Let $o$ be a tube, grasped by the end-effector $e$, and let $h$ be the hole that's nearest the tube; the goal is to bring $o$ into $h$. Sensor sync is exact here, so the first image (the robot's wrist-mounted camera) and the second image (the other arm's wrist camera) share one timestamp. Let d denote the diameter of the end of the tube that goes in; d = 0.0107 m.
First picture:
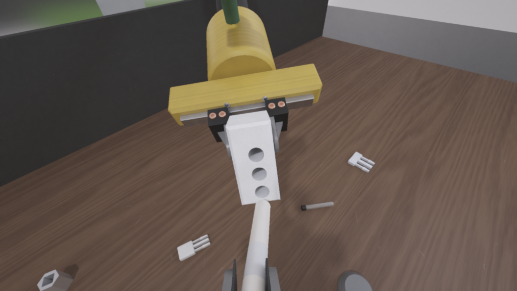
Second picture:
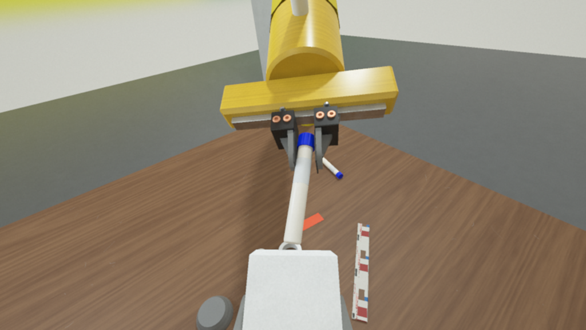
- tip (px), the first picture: (262, 205)
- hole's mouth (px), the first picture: (262, 192)
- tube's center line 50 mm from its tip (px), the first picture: (255, 269)
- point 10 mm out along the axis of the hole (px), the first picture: (263, 200)
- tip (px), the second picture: (292, 243)
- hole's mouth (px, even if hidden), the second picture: (290, 261)
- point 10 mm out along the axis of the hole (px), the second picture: (290, 243)
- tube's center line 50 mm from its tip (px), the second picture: (302, 169)
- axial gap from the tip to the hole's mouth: 11 mm
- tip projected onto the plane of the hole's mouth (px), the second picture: (291, 261)
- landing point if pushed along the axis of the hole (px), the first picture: (262, 196)
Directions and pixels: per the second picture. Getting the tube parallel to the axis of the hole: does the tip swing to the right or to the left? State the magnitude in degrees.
right, 8°
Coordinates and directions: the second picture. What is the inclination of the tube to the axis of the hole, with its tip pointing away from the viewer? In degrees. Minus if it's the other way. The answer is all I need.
2
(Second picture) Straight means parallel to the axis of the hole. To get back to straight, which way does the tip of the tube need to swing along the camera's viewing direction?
Toward the camera
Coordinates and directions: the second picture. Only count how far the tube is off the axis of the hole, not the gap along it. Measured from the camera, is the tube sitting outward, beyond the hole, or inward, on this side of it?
Outward
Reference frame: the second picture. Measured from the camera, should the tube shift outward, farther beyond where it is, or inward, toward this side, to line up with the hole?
Inward
